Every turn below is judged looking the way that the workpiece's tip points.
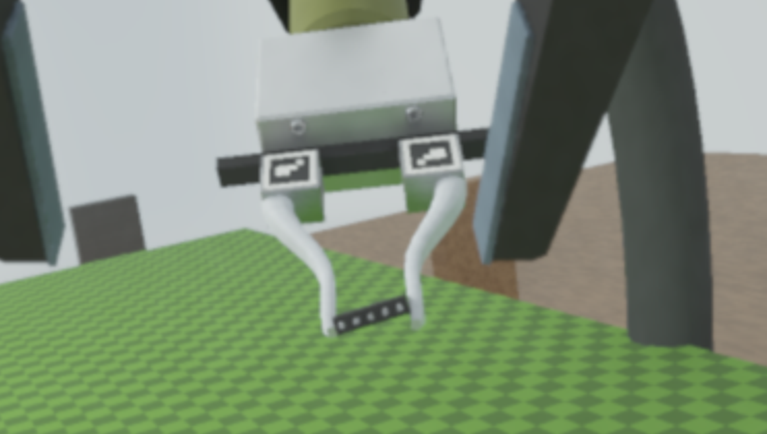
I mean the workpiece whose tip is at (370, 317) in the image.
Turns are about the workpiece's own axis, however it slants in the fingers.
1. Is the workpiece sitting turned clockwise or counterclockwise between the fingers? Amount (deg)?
clockwise, 12°
